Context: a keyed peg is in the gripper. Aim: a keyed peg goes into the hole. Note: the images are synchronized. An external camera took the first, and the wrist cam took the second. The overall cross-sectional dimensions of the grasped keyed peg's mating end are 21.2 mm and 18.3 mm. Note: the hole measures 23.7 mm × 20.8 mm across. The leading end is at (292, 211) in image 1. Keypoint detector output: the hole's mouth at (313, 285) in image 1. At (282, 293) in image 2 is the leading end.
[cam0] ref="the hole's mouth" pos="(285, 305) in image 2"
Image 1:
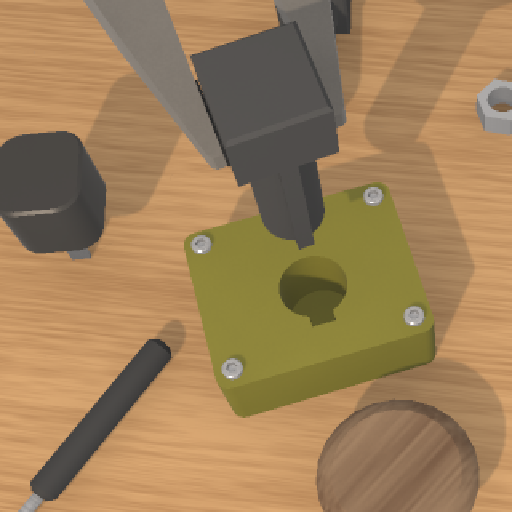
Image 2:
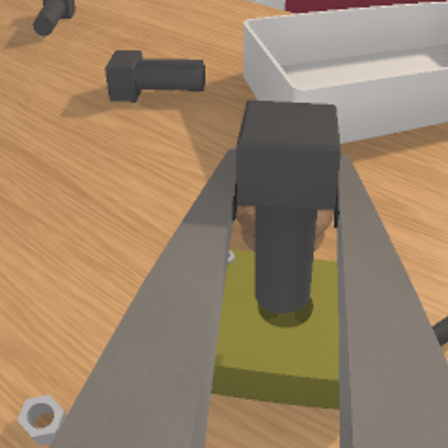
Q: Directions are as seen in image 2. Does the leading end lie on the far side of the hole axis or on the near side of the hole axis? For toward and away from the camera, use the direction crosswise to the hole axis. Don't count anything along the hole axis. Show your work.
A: Image 2: leading end at (282, 293), hole at (285, 305)
Image 1: leading end at (292, 211), hole at (313, 285)
Let g be the gap along the axis, d the offset away from image 2's camera, and s the offset to the right in image 2
s ≈ -1.3 mm
In image 2 it looks 4.0 mm out along the axis: 0.6 g + 0.8 d = 4.0
In image 1 it looks 22.0 mm out along the axis: 0.5 g - 0.86 d - 0.07 s = 22.0
Solving: g = 22.9 mm, d = -12.2 mm
=> near side
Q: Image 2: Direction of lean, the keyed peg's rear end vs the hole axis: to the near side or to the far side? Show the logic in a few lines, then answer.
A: If it were straight, the keyed peg would be seen about 38° from end-on
It's seen about 45° from end-on
Its rear end leans 45 - 38 = 7° to the far side, so its leading end points to the near side
=> far side
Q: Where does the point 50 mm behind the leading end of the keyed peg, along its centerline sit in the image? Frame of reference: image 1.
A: (268, 113)
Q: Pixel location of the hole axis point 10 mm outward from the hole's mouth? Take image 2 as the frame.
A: (286, 288)
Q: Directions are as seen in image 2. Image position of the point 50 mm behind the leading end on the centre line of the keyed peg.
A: (288, 163)
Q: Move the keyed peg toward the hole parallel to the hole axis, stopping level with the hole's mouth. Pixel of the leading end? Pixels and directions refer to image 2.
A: (280, 331)
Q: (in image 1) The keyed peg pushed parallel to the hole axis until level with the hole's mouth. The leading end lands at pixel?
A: (304, 252)
